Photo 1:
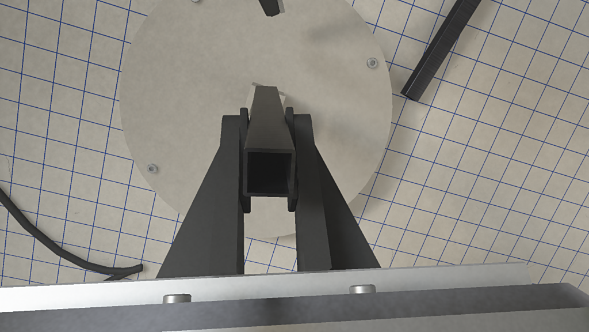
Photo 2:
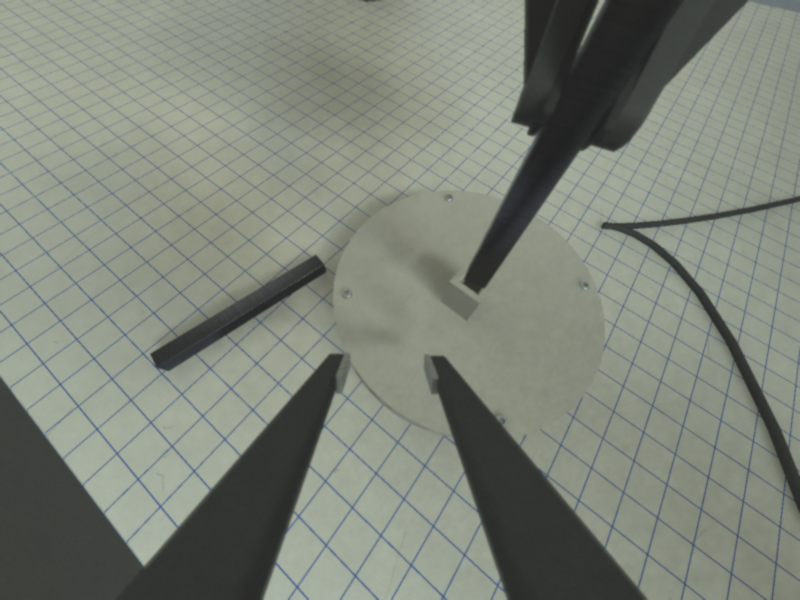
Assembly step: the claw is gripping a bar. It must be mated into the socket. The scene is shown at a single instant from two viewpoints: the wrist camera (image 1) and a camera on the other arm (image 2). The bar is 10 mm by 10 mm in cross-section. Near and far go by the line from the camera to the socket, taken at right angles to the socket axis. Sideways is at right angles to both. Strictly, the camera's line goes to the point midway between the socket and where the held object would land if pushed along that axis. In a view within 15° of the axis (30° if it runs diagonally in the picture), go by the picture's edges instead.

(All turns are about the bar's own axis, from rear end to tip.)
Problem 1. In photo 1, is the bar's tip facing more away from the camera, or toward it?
away
